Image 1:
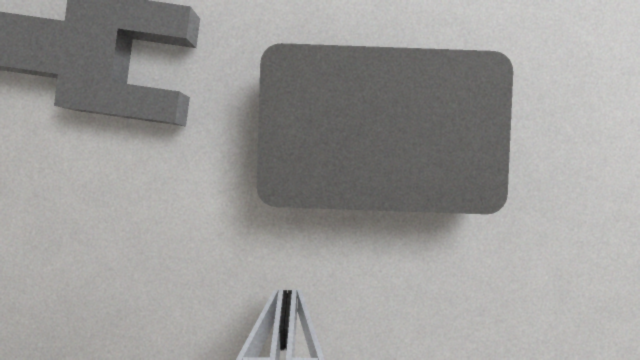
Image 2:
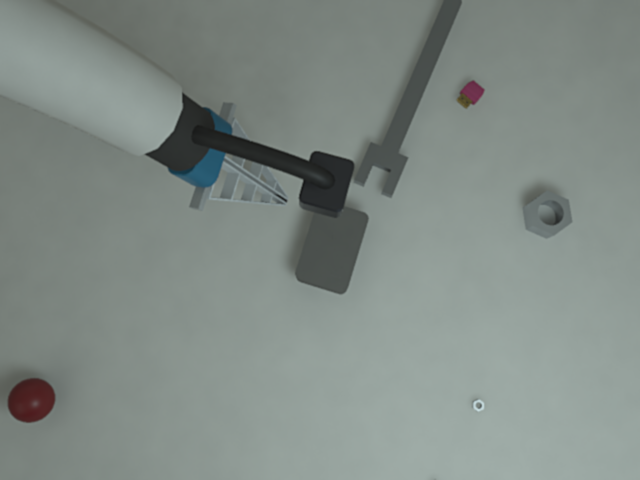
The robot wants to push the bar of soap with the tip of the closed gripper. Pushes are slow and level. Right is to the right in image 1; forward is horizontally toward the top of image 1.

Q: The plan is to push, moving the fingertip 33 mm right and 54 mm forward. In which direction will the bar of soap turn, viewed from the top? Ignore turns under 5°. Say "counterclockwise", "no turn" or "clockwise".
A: no turn

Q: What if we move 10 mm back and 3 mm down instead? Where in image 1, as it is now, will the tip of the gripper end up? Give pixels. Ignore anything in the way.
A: (288, 325)

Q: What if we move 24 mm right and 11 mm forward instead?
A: (357, 269)
